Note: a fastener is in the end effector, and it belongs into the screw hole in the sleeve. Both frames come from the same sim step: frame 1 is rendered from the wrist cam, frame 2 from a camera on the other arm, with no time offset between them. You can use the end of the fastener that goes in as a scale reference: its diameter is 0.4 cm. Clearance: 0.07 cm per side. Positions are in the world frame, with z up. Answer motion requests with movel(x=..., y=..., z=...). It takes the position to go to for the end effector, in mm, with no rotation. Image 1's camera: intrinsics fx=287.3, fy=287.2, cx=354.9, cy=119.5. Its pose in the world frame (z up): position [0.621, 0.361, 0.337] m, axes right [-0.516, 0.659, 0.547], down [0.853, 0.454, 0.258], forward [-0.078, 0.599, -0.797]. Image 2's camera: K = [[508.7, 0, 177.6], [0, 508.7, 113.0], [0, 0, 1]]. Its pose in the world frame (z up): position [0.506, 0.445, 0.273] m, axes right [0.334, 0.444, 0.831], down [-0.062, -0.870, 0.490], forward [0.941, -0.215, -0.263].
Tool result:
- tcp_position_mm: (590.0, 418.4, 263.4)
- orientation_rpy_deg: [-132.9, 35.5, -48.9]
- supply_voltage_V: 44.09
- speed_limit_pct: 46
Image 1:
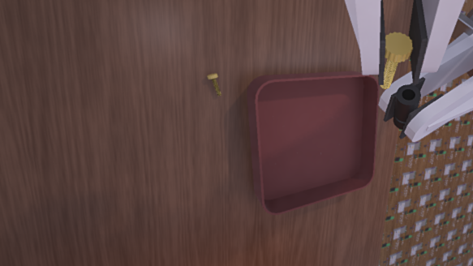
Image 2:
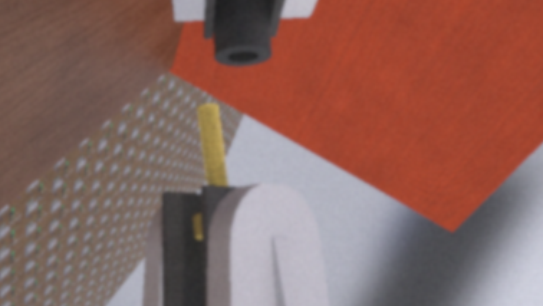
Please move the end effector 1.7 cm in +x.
movel(x=607.0, y=418.4, z=263.4)
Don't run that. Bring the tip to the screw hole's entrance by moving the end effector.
movel(x=587.2, y=429.6, z=265.5)
